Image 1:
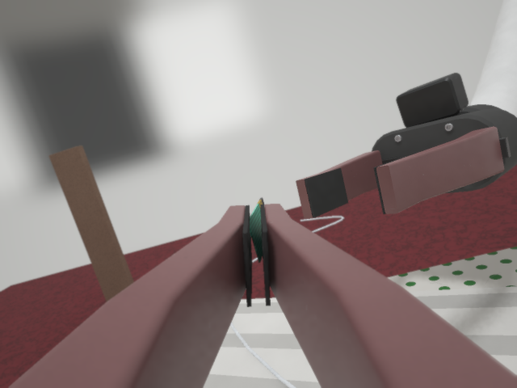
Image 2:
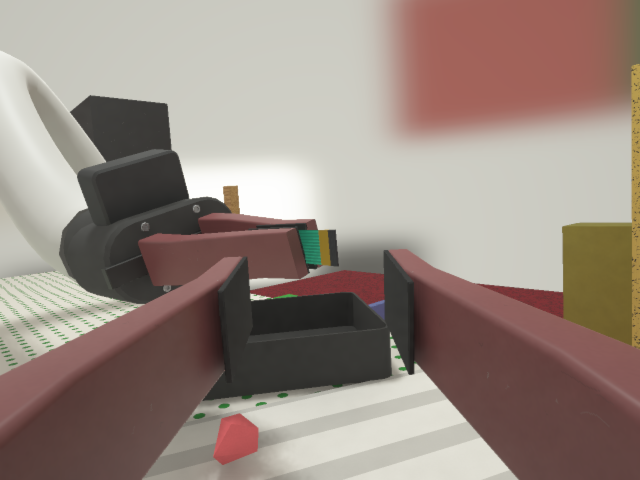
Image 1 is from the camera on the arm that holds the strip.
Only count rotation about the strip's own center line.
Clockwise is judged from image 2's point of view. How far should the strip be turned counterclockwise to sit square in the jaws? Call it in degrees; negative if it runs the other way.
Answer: 13.3
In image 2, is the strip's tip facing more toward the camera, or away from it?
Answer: Toward
